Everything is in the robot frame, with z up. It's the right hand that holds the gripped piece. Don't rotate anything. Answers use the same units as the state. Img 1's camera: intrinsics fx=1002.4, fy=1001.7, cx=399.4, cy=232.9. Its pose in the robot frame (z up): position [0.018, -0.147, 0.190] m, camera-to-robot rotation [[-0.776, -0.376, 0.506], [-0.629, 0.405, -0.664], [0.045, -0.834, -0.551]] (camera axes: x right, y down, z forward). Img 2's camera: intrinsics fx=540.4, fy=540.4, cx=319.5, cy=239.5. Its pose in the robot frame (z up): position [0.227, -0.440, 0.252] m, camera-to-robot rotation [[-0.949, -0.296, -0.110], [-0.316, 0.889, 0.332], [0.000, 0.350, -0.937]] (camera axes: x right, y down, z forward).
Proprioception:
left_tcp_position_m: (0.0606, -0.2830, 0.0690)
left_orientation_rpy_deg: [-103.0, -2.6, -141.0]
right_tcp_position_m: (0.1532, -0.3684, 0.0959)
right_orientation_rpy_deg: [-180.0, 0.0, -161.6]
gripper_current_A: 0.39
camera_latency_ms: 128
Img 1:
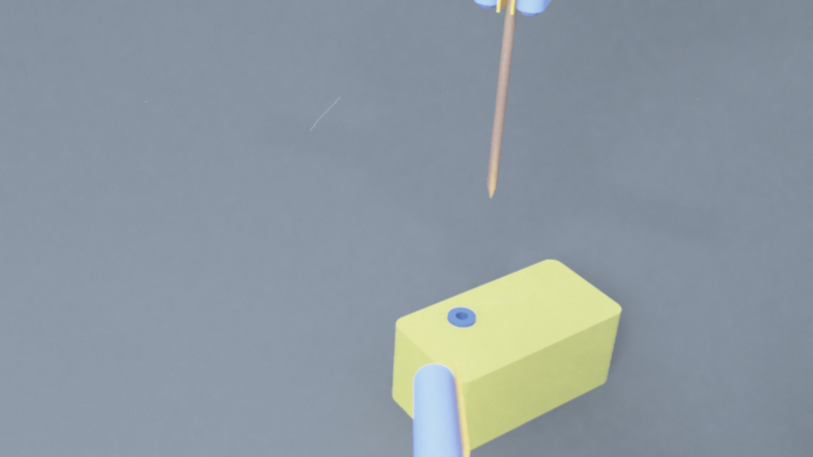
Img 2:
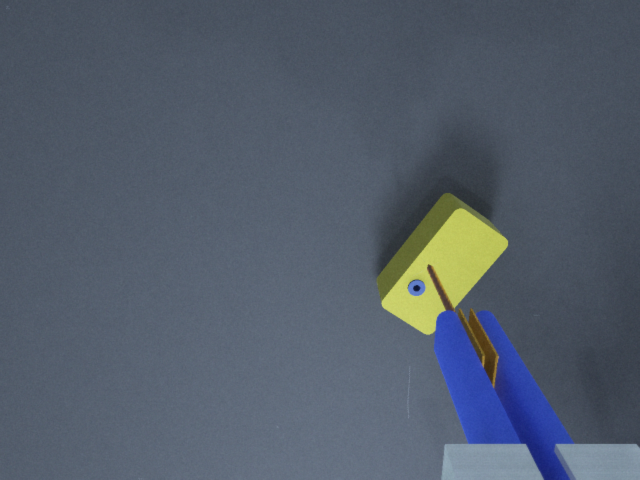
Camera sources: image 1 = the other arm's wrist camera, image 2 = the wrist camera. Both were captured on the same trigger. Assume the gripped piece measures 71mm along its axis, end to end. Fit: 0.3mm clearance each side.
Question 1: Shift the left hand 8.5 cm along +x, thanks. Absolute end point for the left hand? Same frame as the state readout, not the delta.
(0.1456, -0.2830, 0.0690)
